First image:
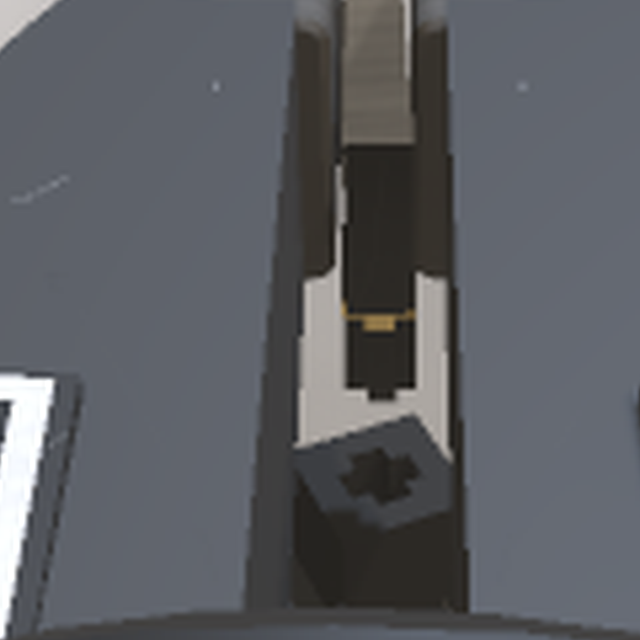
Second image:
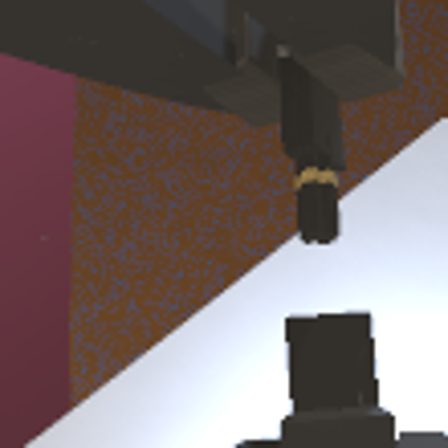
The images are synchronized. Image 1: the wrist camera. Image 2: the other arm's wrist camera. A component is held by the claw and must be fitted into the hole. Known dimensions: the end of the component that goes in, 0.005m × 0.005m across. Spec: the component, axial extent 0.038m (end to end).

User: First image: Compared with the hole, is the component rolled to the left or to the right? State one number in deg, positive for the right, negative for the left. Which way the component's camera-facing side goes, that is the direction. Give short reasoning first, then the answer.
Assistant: Across its tip, its midline runs from (344, 381) to (416, 379)
Matched to the hole, that would run from (347, 389) to (413, 370)
So it's rolled about 22° to the left
Answer: -22
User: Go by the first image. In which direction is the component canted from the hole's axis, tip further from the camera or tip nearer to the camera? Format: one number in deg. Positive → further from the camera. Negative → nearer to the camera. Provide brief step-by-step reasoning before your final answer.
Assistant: Tip at (380, 380)
30 mm back along its center line: (374, 34)
If it were straight, that would be at (374, 34)
The difference has a component of 0.0 px further from the camera
At about 8.86 px/mm, that's 0.0 / 8.86 = 0.0 mm
Its tail end leans asin(0.0 / 30) = 0° that way
Answer: 0
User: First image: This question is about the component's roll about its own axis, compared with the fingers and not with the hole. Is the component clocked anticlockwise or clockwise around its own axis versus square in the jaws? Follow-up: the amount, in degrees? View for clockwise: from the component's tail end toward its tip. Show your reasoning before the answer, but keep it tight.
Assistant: Across its tip, its midline runs from (344, 381) to (416, 379)
Square in the fingers, that would run from (344, 380) to (416, 380)
So it's rolled about 2° anticlockwise
Answer: 2 degrees anticlockwise
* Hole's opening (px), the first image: (380, 476)
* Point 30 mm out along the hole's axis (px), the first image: (374, 164)
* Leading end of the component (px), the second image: (320, 238)
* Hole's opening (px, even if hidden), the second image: (329, 326)
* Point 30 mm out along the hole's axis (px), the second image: (314, 111)
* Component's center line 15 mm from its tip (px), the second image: (312, 132)
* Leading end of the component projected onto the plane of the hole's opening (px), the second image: (326, 323)
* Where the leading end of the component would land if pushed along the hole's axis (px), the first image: (382, 487)
